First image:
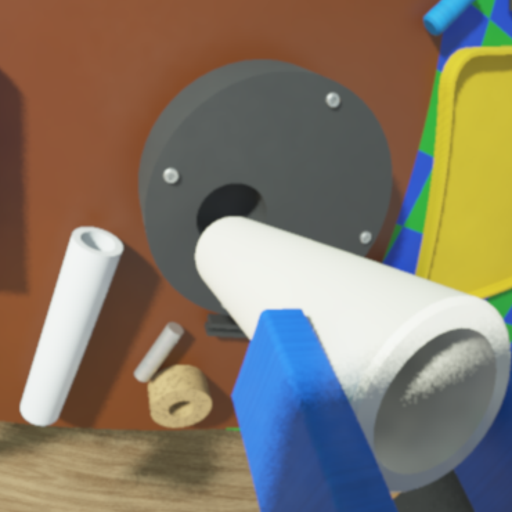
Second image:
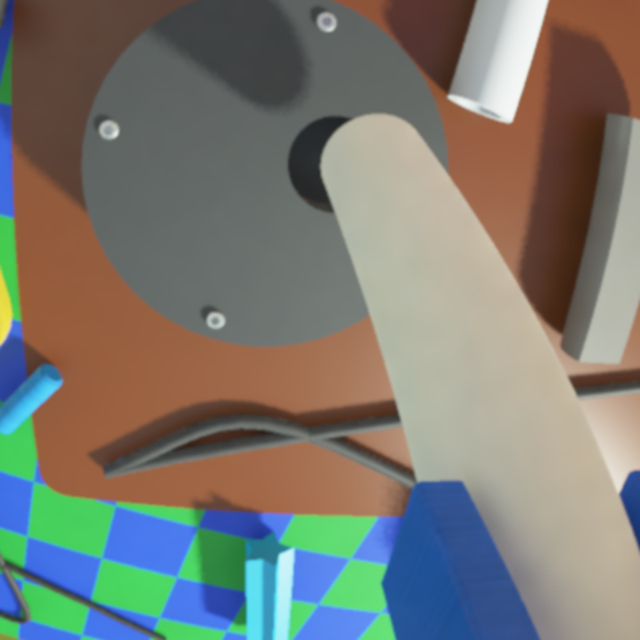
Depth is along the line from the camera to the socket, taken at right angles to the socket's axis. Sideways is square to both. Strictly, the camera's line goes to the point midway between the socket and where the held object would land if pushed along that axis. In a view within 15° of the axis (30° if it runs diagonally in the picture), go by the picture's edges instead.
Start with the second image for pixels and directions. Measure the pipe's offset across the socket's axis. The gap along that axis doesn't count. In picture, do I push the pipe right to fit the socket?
No
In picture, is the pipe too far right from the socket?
Yes
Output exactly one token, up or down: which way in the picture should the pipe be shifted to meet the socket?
down
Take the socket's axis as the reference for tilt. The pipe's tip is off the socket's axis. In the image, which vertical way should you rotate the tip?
Down
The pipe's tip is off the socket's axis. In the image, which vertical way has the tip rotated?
Up
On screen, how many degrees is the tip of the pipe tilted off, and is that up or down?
22°, up
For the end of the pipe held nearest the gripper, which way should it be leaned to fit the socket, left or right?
left
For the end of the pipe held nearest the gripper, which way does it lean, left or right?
right
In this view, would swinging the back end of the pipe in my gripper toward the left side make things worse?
No
